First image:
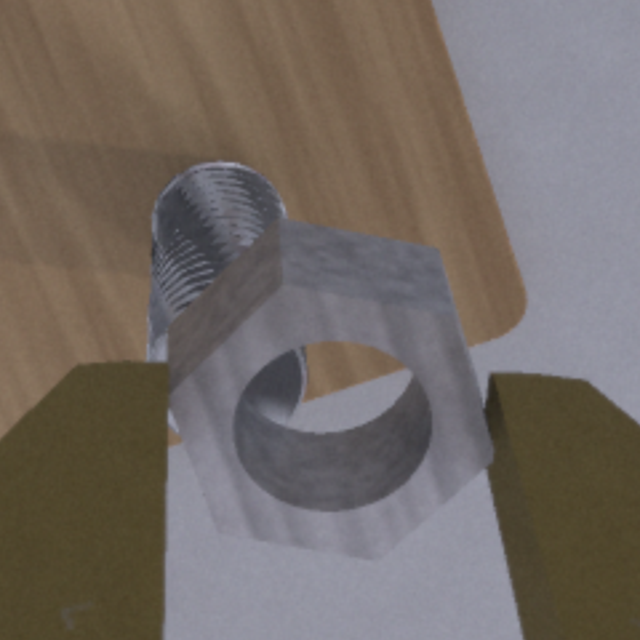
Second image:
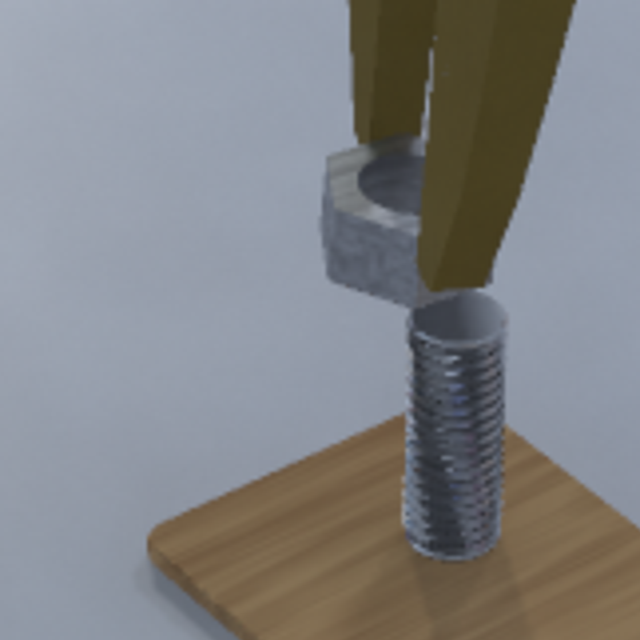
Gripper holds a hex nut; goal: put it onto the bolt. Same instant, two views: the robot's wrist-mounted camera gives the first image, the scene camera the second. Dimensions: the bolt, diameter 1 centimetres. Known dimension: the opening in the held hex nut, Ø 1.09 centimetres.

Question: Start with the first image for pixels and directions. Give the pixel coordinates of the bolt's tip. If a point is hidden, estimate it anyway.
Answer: (227, 381)

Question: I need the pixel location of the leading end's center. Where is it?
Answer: (323, 352)

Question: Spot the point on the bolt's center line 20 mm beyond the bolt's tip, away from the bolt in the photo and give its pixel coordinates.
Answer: (235, 547)

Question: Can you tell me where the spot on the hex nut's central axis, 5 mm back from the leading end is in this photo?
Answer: (328, 396)

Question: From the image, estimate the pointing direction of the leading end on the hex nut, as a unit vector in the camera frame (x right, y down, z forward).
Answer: [0.02, -0.51, 0.86]

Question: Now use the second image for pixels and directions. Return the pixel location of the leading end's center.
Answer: (405, 257)

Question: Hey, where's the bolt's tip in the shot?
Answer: (457, 315)

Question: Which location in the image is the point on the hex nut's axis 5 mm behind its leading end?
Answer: (409, 214)

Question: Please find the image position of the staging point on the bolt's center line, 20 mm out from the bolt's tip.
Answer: (462, 142)

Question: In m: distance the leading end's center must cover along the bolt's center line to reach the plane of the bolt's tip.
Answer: 0.0039 m

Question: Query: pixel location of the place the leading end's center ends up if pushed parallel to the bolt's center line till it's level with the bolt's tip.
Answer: (404, 290)

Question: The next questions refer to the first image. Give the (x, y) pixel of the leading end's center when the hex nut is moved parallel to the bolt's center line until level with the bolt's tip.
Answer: (319, 325)

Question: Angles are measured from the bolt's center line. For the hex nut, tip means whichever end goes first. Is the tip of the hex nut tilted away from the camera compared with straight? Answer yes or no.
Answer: no

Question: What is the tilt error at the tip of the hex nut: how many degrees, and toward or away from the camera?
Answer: 4° toward the camera

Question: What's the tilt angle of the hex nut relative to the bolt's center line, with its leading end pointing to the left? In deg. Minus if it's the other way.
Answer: -1

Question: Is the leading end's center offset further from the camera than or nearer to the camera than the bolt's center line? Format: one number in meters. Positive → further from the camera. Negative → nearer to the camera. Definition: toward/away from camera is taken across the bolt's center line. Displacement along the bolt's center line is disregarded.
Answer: -0.0031

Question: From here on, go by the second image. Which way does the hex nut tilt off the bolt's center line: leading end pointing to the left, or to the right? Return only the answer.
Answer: left
